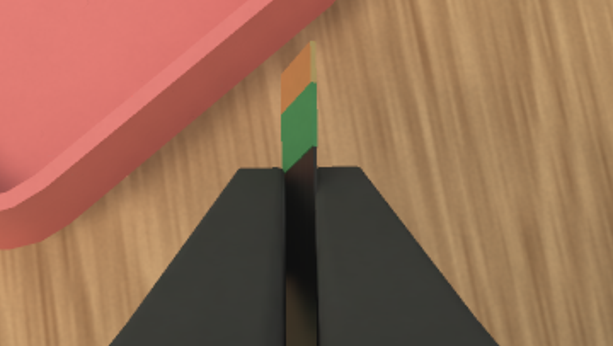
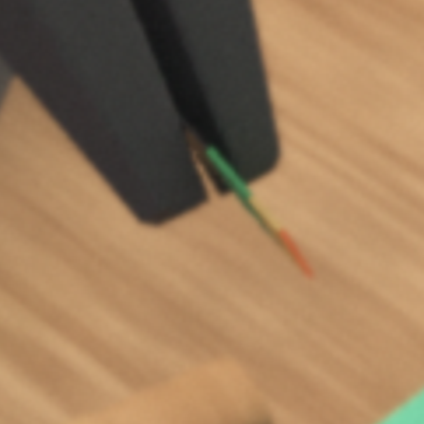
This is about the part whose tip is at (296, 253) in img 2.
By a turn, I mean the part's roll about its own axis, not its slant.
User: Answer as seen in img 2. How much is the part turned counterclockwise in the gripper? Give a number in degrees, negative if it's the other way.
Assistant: +22

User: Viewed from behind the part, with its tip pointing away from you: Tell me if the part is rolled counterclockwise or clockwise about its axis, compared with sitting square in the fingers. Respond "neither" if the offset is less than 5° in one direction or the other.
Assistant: clockwise
